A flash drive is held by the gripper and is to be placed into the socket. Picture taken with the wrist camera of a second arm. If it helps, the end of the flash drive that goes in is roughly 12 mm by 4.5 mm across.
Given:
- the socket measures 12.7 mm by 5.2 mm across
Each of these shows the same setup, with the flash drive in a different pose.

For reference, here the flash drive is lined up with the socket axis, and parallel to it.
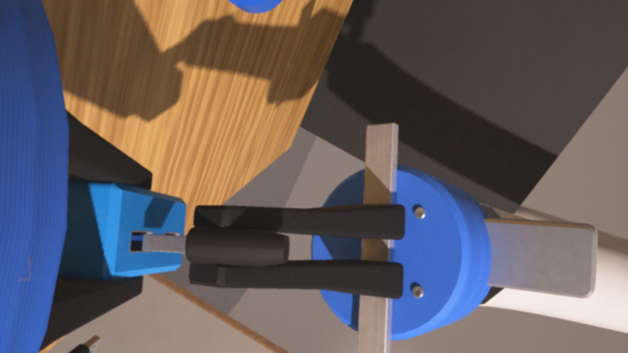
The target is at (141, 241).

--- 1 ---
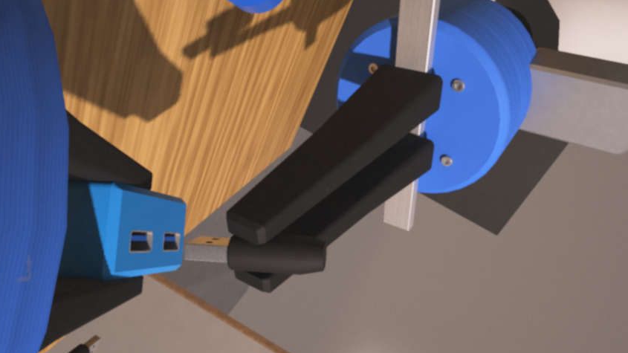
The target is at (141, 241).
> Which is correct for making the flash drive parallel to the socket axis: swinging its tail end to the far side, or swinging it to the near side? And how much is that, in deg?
1° to the far side
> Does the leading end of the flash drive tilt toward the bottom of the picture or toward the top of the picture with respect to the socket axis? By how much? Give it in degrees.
1° up
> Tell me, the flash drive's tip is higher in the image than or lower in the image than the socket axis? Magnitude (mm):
0.8 mm lower
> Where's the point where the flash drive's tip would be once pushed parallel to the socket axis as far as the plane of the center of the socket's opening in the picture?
(147, 244)
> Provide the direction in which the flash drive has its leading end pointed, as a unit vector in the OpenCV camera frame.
[-0.99, -0.05, 0.09]

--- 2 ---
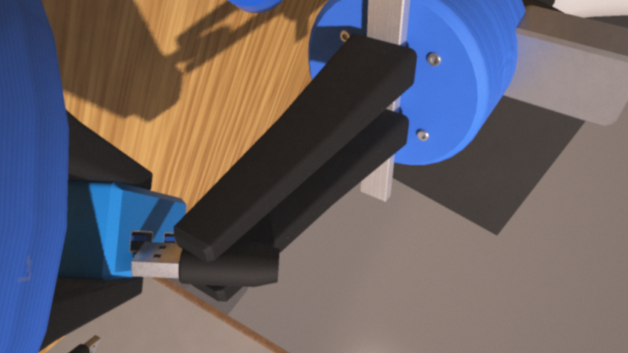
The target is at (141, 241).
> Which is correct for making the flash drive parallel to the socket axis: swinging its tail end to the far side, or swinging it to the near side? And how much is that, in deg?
10° to the near side
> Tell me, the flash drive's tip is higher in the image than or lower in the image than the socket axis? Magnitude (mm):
4.5 mm lower
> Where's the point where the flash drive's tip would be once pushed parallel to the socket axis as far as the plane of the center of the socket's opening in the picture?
(133, 258)
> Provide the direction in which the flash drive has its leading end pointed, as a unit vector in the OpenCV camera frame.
[-0.99, -0.07, -0.09]

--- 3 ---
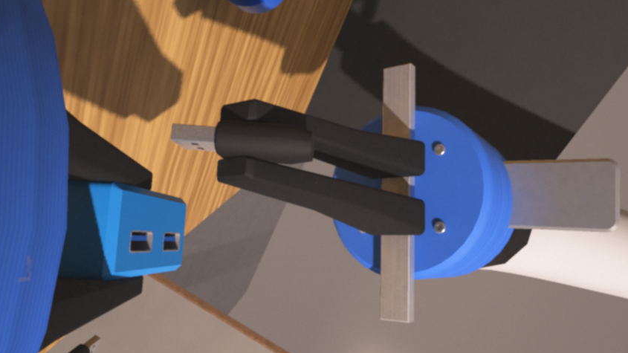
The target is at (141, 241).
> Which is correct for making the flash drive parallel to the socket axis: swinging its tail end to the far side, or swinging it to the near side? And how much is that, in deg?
2° to the near side
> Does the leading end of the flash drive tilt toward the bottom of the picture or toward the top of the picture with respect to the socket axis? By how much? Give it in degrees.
2° up
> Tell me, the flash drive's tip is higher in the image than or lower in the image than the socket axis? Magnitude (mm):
29.2 mm higher
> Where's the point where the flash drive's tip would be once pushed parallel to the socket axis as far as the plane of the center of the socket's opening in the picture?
(148, 135)
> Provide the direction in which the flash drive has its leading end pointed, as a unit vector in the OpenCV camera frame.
[-1.00, -0.08, 0.05]

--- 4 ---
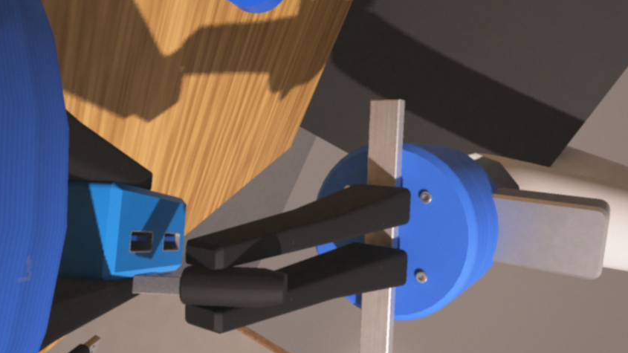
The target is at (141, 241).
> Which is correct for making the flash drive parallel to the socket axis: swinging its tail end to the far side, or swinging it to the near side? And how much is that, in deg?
3° to the near side
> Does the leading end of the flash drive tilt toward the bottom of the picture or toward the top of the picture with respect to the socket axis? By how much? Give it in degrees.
1° down
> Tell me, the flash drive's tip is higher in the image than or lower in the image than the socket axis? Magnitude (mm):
10.6 mm lower
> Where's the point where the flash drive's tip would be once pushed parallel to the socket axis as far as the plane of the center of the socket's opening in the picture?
(127, 281)
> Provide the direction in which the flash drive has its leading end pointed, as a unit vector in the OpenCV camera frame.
[-1.00, -0.04, 0.02]
